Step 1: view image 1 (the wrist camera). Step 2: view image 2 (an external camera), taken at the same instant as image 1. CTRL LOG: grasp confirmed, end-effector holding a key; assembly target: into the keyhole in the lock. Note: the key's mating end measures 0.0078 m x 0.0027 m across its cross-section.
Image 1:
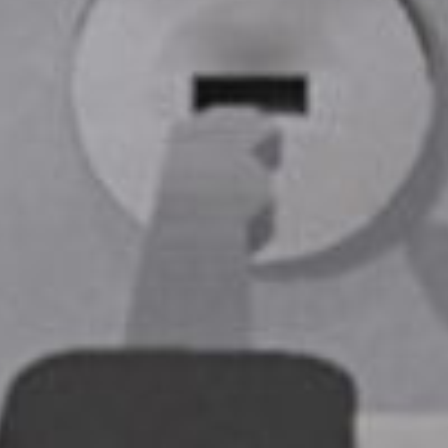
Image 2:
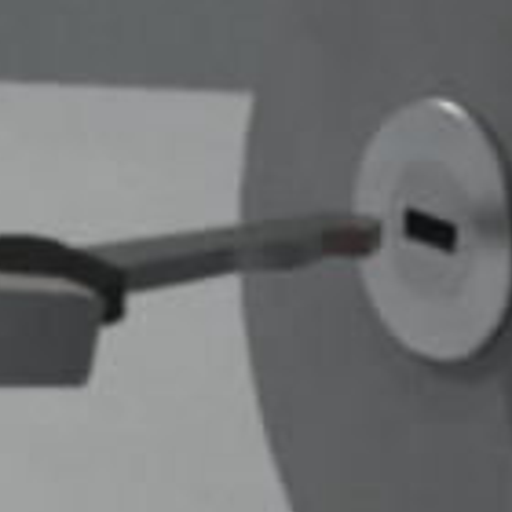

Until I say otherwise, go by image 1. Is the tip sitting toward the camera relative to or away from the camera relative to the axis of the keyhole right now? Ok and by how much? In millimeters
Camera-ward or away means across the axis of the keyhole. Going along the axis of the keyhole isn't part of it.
0.2 mm toward
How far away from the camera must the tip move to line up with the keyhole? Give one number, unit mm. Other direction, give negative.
0.2
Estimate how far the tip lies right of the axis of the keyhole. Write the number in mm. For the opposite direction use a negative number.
-0.6
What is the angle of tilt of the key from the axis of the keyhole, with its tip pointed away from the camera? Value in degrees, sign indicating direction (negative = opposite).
-3
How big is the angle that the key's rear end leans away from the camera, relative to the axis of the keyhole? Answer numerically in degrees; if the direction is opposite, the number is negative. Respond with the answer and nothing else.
3
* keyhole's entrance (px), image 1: (249, 94)
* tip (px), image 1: (234, 126)
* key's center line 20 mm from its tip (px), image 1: (208, 273)
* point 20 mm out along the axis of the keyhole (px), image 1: (228, 219)
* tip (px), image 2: (374, 231)
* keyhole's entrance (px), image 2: (430, 230)
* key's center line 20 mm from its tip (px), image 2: (198, 257)
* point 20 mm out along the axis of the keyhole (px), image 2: (258, 247)
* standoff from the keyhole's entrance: 6.2 mm
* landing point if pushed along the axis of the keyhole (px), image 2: (427, 226)
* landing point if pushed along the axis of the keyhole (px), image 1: (241, 89)
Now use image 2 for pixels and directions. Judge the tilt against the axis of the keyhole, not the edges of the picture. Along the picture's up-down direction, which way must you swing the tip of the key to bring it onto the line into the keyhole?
Downward
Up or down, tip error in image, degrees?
Up 2°
